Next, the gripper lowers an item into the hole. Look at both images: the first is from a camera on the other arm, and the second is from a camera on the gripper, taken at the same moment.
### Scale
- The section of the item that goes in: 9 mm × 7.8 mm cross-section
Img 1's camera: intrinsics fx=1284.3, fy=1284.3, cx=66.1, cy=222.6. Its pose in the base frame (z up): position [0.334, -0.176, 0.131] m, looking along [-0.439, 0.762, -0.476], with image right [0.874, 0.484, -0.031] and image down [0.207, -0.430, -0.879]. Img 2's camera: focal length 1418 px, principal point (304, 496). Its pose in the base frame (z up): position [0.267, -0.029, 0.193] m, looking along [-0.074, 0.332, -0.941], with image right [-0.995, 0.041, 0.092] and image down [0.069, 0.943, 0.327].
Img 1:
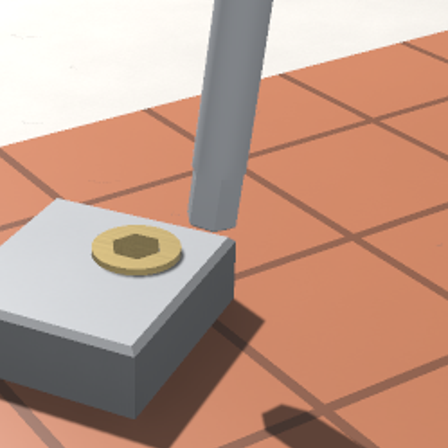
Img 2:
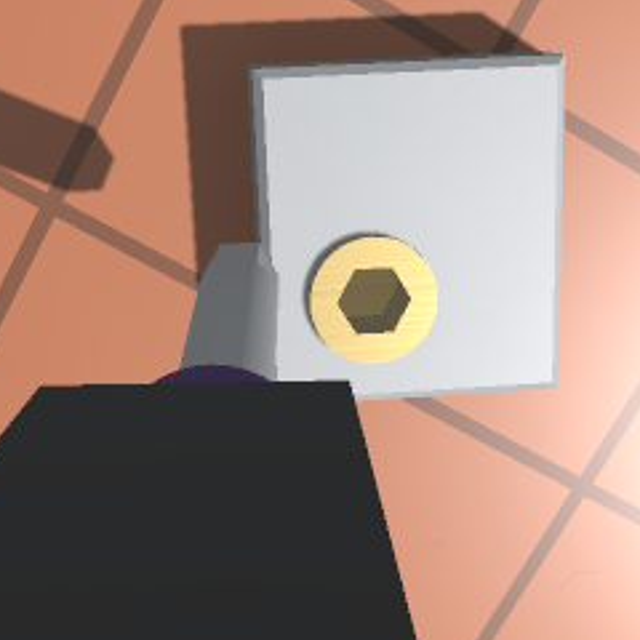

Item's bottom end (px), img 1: (211, 221)
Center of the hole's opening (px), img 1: (136, 246)
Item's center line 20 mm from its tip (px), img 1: (227, 112)
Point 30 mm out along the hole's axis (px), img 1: (135, 94)
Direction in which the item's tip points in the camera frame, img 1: [-0.08, 0.88, 0.46]
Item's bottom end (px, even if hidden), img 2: (241, 275)
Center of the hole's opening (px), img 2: (374, 301)
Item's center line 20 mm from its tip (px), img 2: (234, 322)
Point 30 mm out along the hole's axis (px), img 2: (412, 355)
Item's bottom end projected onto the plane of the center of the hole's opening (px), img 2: (236, 257)
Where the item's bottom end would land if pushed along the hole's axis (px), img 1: (209, 284)

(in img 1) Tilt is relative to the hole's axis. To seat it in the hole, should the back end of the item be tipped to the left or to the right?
left

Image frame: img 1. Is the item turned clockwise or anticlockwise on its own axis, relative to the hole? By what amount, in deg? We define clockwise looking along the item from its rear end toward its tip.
1° clockwise

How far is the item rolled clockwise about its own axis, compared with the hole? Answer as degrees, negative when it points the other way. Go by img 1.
+1

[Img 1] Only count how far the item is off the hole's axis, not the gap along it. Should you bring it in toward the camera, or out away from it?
Out away from it

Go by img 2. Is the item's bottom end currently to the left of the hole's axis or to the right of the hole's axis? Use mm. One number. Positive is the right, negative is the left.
-17.6

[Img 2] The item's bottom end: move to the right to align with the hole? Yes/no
Yes
